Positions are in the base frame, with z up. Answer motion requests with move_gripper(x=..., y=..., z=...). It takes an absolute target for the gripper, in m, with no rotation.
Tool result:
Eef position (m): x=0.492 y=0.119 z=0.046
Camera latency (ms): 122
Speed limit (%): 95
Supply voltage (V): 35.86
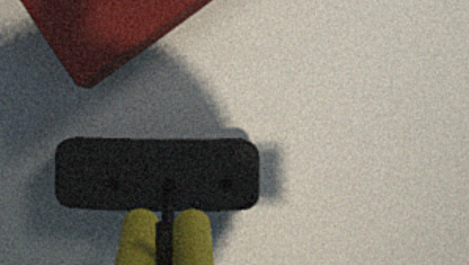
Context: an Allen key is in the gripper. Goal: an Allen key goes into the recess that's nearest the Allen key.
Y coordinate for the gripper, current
0.119 m
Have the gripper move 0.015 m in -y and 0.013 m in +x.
move_gripper(x=0.505, y=0.104, z=0.046)
